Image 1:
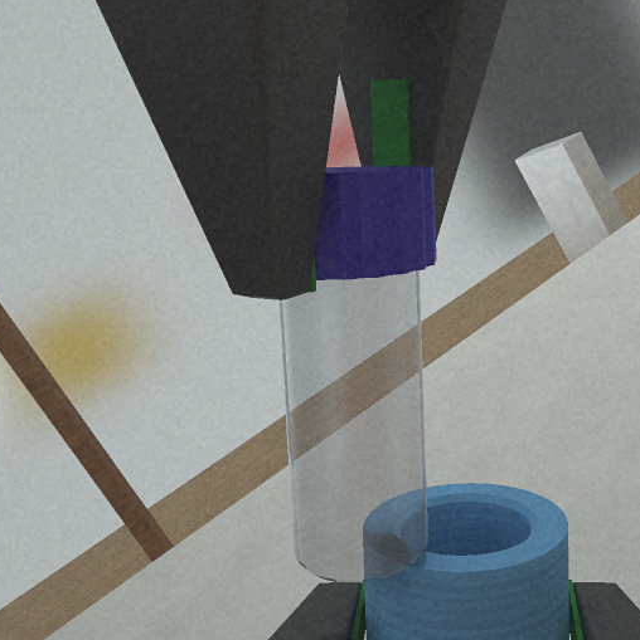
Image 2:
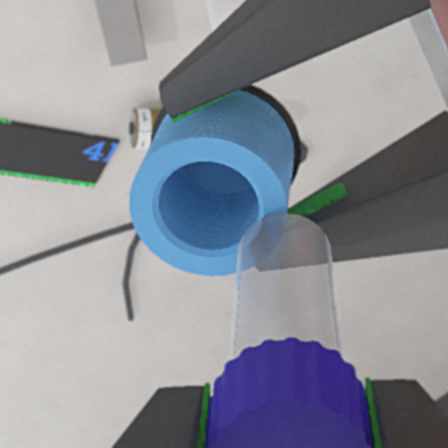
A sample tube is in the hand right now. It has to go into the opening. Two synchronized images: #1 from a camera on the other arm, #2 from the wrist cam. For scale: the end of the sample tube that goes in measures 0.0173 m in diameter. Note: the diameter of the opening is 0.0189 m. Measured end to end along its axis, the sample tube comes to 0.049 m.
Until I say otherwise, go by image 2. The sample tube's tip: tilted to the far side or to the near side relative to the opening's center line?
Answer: far side
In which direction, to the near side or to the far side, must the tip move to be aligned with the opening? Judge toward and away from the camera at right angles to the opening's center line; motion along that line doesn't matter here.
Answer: near side
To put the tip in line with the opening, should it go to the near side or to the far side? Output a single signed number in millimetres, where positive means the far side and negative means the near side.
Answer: -5.4
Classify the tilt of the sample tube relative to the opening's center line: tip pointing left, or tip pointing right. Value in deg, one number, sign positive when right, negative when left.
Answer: -4.0
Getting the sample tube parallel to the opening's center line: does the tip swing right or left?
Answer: right
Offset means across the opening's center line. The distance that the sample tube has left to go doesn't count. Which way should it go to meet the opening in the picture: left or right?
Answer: Left
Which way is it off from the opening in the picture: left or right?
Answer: Right
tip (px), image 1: (362, 548)
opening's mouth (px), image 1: (465, 521)
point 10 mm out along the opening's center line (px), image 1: (463, 453)
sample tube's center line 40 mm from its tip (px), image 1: (347, 247)
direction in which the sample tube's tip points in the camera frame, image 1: [0.02, 0.99, 0.16]
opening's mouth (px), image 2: (207, 209)
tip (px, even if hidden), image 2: (284, 252)
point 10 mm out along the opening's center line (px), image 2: (198, 240)
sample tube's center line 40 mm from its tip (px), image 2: (288, 413)
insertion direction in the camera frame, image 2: [0.05, -0.34, 0.94]
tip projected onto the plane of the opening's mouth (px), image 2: (284, 249)
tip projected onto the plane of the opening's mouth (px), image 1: (362, 553)
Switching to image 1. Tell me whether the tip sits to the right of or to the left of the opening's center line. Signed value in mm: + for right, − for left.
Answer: -14.2
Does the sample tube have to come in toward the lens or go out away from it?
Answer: out
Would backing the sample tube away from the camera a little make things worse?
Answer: No
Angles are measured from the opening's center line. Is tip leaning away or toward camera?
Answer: away
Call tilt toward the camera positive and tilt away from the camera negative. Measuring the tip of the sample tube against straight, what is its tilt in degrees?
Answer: -5.0°
